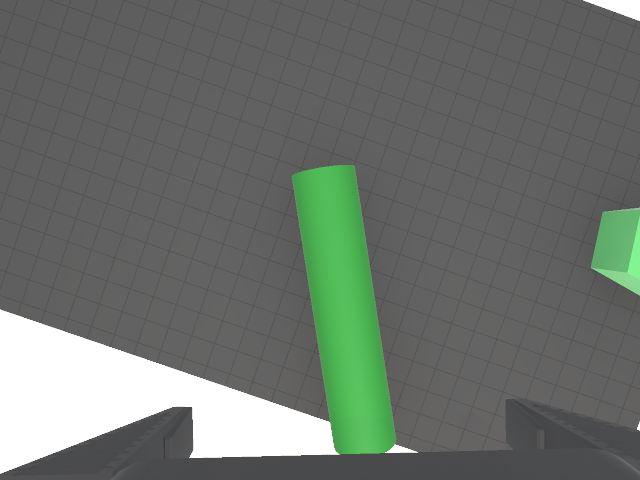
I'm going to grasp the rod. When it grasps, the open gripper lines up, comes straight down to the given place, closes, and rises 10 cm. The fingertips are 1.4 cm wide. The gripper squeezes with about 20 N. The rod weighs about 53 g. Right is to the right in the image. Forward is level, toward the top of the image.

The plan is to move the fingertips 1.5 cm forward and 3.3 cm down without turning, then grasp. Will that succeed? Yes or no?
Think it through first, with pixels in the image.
Open fingertips: (216, 351) and (470, 345)
Their height above the table: 2.2 cm
Way in: clear.
The fingers overlap it by 0.4 cm from their tips.
They meet a corner or a slope.
That's too steep for friction to hold.
Answer: No

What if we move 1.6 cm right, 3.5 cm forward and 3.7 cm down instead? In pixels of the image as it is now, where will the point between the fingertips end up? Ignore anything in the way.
(382, 296)

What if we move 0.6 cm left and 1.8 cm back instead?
(329, 479)

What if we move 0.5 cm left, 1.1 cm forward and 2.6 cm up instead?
(339, 427)

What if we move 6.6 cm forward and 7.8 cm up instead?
(395, 198)

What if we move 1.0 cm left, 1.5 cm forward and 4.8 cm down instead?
(316, 339)
